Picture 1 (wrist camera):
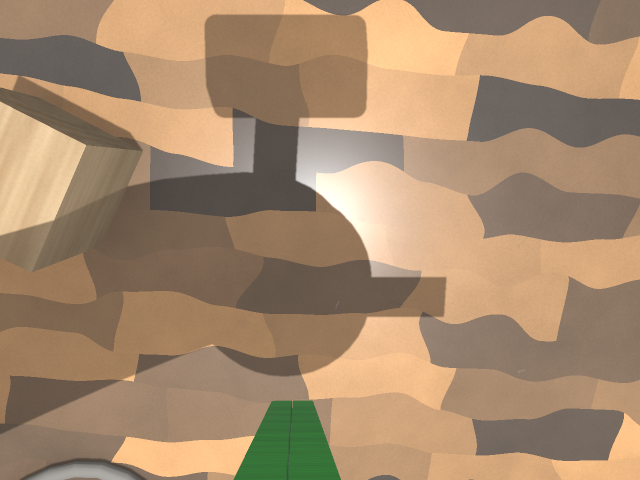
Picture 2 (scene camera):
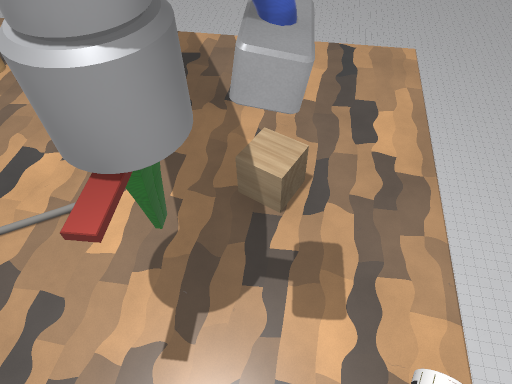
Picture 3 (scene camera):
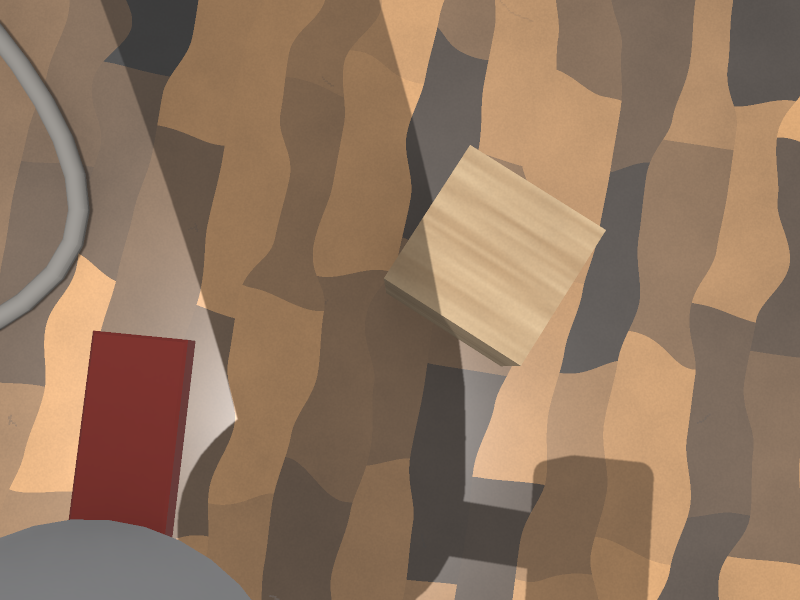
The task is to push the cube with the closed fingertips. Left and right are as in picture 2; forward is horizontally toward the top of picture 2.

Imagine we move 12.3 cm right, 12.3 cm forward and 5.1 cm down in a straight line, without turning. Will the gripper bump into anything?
Yes
